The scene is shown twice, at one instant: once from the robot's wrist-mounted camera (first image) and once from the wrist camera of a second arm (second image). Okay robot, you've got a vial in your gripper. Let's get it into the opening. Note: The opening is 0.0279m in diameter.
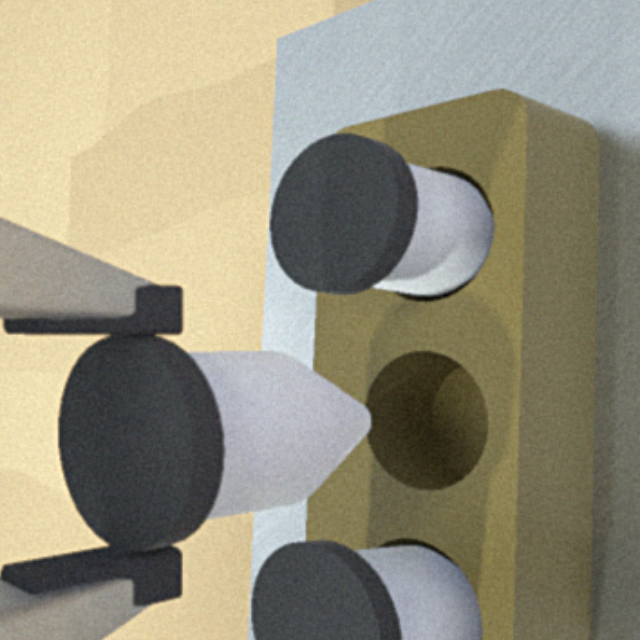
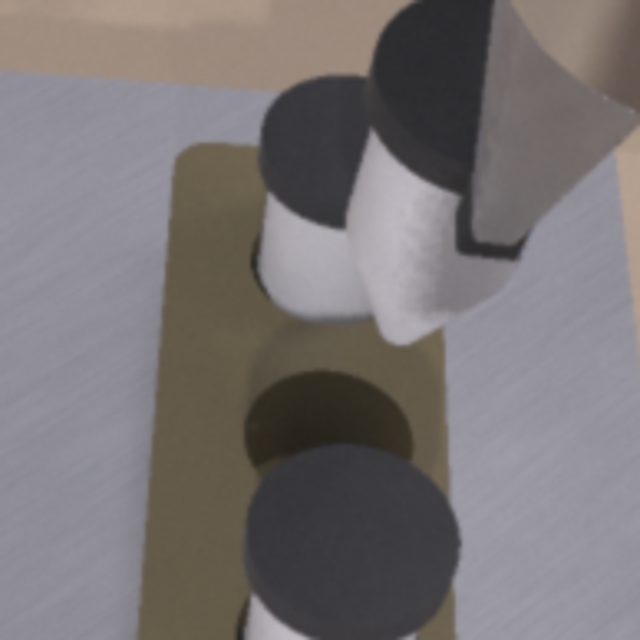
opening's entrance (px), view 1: (422, 419)
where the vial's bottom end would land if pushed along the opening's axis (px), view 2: (372, 441)
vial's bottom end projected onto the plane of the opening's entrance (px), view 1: (454, 422)

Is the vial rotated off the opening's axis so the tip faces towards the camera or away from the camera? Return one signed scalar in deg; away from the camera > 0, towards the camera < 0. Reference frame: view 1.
3

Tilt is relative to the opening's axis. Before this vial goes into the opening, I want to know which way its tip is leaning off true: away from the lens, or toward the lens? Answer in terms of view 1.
Away from the lens
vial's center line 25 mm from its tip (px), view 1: (258, 428)
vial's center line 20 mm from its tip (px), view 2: (429, 245)
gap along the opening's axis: 29 mm
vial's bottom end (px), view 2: (399, 327)
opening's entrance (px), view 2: (328, 438)
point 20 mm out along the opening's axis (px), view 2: (344, 361)

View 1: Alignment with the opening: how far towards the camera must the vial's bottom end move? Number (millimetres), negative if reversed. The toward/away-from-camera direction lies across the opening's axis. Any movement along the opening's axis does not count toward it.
-7

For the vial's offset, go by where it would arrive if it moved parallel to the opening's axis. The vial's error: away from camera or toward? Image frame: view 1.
Toward the camera.
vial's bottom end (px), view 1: (355, 419)

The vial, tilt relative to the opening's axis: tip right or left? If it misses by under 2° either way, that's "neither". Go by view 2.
left

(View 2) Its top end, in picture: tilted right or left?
right

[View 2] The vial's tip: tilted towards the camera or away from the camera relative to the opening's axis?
away

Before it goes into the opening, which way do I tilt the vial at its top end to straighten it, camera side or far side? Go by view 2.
Far side
